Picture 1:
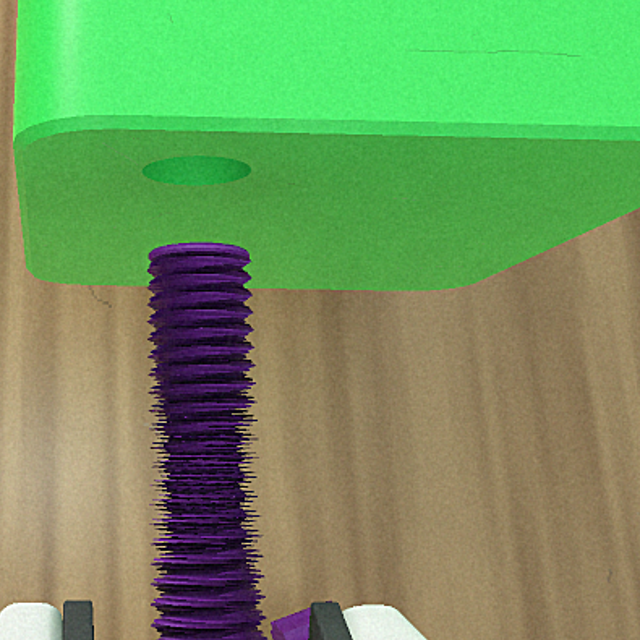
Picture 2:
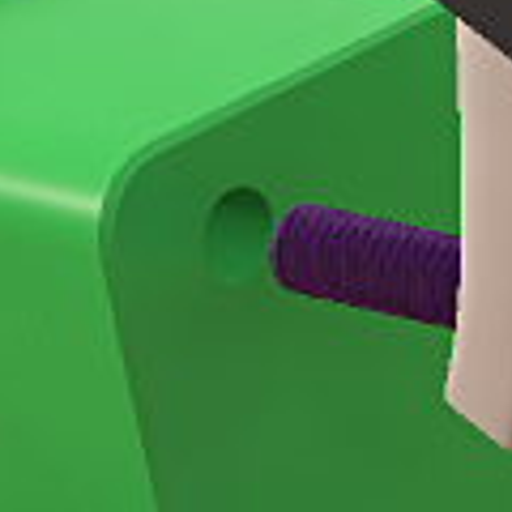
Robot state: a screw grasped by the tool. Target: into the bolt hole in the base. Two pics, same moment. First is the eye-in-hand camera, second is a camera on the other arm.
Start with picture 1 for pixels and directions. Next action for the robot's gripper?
It's lined up and straight, so push it straight in.
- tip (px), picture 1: x=198, y=252
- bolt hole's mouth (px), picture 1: x=196, y=171
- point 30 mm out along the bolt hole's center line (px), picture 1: x=205, y=592
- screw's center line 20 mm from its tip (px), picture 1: x=206, y=536
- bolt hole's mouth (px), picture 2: x=239, y=234
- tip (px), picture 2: x=299, y=247
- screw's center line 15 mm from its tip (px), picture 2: x=446, y=280
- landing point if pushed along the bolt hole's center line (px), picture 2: x=238, y=233
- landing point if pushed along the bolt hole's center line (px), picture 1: x=196, y=170
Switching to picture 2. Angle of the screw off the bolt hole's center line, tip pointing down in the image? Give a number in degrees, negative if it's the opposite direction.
0
